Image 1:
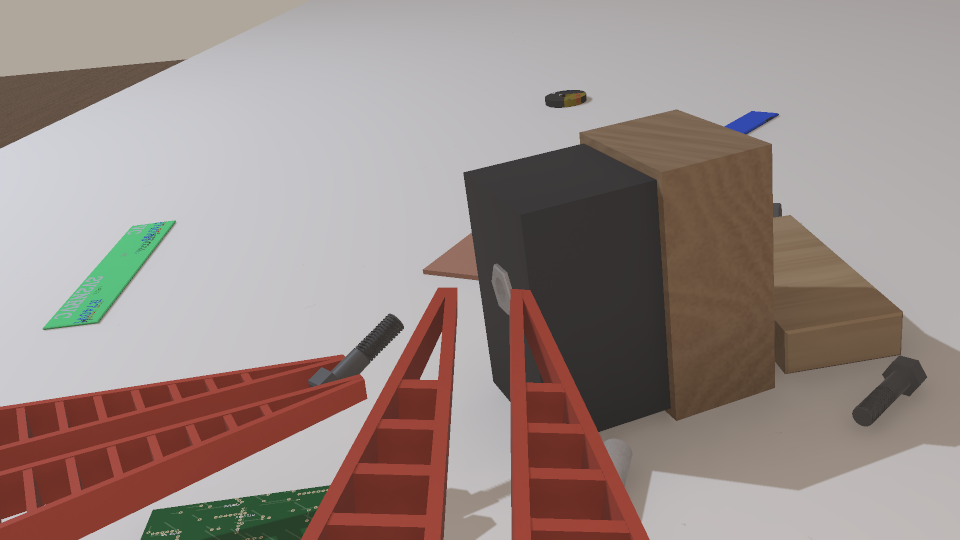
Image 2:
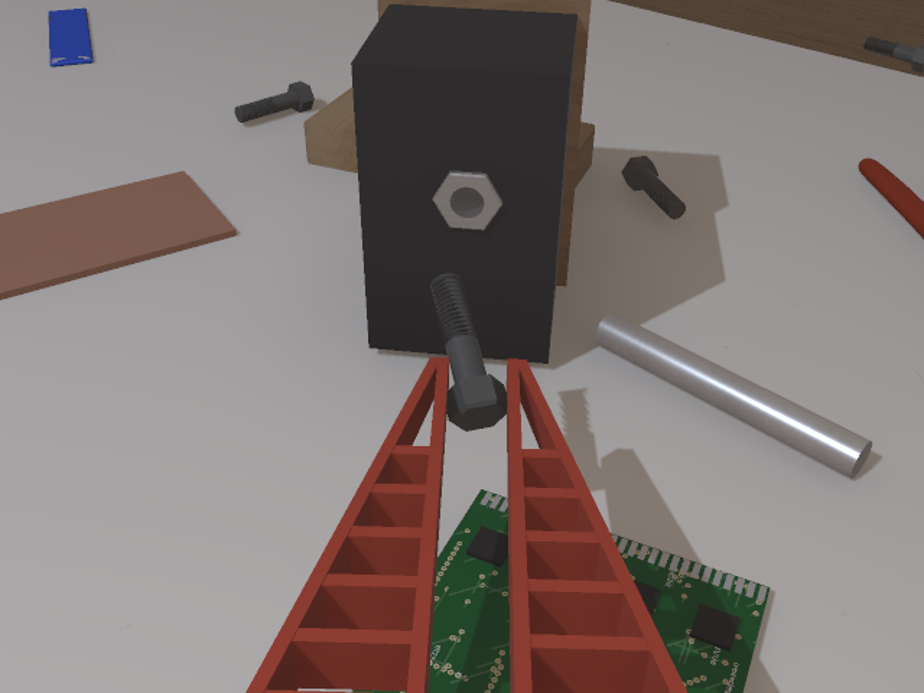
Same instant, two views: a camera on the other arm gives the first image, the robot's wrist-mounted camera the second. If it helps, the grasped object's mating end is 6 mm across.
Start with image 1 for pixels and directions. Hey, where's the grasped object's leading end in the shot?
(396, 321)
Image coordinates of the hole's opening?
(500, 290)
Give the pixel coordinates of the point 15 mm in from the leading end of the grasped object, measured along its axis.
(358, 359)
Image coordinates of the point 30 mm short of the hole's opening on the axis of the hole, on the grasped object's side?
(397, 318)
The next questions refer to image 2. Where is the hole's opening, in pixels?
(467, 202)
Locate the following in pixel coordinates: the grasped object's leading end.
(445, 282)
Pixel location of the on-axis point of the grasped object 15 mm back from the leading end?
(463, 350)
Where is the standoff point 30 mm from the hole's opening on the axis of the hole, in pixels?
(446, 278)
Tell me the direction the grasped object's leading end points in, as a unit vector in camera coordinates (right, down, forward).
[-0.22, -0.83, 0.51]
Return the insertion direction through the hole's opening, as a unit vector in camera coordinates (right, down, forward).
[0.12, -0.58, 0.80]
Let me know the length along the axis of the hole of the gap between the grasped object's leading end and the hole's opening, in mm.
30.4
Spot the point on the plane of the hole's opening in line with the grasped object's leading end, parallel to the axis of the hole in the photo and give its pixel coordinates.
(466, 205)
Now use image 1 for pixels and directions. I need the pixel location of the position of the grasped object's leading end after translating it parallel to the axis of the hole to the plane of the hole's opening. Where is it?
(500, 291)
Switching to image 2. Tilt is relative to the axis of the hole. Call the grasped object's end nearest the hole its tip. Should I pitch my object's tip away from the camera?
Yes.
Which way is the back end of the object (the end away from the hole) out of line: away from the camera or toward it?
Away from the camera
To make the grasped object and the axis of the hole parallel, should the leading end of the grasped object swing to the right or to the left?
Right
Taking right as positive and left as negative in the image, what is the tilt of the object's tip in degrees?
-24°
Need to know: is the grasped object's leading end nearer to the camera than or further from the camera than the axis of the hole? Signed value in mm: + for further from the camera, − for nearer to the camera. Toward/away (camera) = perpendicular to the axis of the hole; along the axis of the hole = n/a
0.5
